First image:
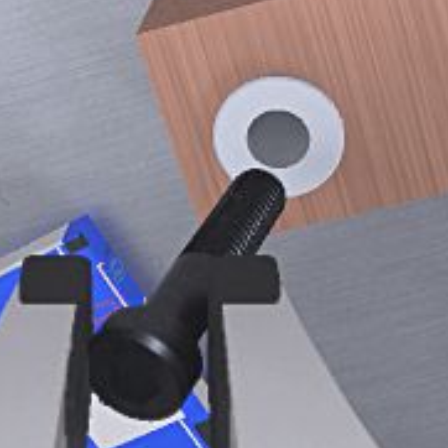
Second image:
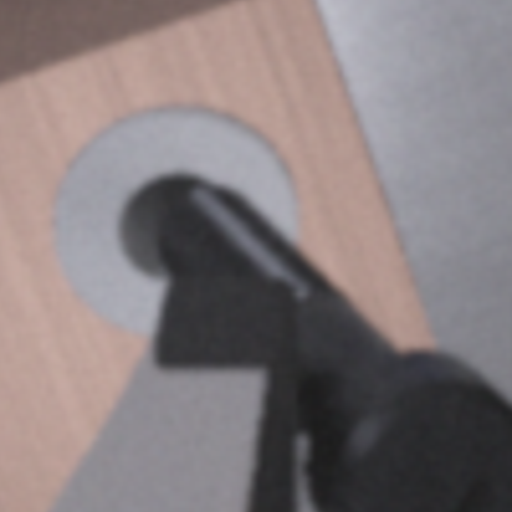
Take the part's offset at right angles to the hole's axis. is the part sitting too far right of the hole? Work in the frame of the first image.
no

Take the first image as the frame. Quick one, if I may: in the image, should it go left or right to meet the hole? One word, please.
right

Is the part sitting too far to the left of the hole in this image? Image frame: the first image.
Yes

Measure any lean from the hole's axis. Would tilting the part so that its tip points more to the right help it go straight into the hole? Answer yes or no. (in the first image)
no

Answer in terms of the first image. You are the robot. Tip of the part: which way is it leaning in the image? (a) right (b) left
a

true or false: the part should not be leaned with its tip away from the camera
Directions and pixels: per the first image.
false

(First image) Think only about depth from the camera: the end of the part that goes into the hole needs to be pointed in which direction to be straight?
Away from the camera

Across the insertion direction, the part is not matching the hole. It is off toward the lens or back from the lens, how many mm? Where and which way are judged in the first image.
Back from the lens, 4 mm.
